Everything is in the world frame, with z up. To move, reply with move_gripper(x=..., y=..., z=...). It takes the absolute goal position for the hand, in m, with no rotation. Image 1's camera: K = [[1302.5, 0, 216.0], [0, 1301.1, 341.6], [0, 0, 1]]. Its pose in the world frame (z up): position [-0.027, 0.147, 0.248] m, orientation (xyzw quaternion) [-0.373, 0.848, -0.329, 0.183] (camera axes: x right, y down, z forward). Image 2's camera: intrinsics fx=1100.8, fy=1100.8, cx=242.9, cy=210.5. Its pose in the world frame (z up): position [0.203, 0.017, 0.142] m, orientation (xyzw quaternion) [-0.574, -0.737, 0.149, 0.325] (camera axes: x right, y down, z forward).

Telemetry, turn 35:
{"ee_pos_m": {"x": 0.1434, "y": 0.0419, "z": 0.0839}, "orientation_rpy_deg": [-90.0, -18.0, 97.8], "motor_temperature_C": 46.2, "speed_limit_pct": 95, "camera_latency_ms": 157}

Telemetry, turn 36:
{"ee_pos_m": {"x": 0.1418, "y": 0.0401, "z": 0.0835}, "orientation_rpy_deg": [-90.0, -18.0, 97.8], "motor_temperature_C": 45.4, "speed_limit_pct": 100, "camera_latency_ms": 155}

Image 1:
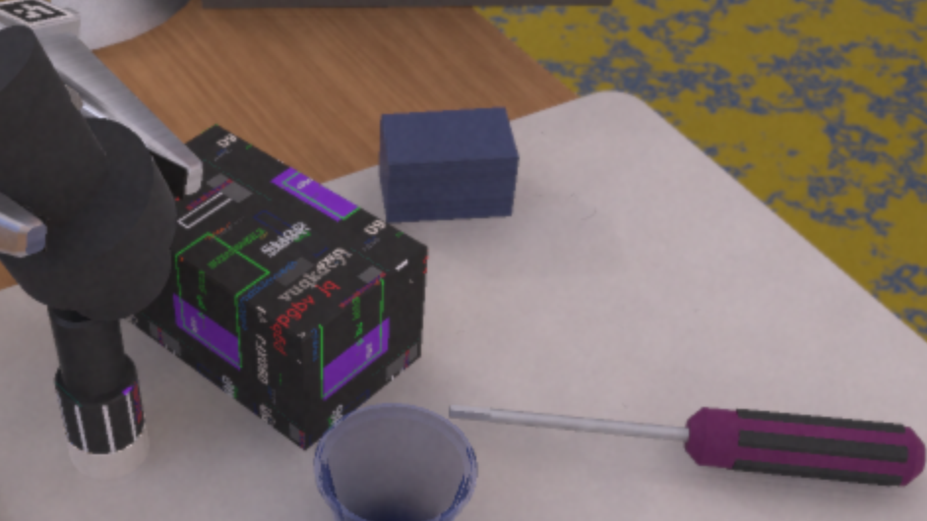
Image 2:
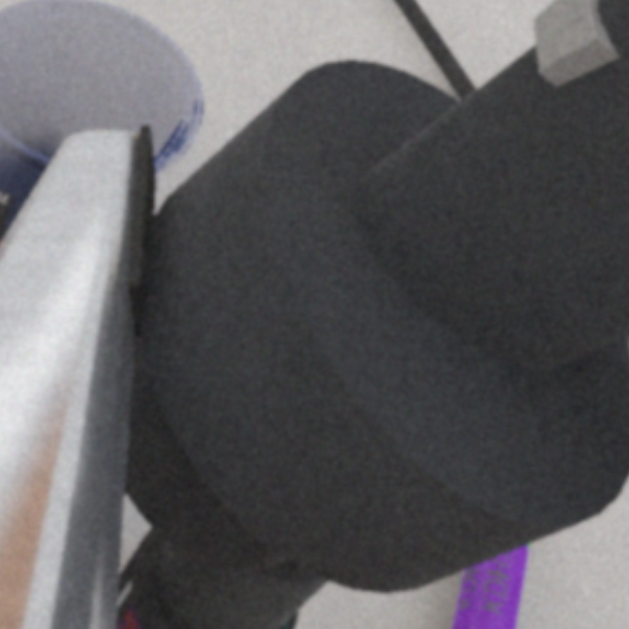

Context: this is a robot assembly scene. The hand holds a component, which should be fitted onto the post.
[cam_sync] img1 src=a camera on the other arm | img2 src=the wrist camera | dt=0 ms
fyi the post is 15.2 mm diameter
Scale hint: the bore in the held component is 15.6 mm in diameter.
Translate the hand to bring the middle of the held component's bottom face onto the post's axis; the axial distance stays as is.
move_gripper(x=0.1439, y=0.0493, z=0.0835)
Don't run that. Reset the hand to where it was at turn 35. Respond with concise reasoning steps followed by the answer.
Now at {"x": 0.1418, "y": 0.0401, "z": 0.0835}
Move by {"x": 0.0016, "y": 0.0018, "z": 0.0004}
x: 0.1418 + 0.0016 = 0.1434
y: 0.0401 + 0.0018 = 0.0419
z: 0.0835 + 0.0004 = 0.0839
So: move_gripper(x=0.1434, y=0.0419, z=0.0839)
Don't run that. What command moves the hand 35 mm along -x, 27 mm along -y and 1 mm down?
move_gripper(x=0.1068, y=0.0131, z=0.0825)
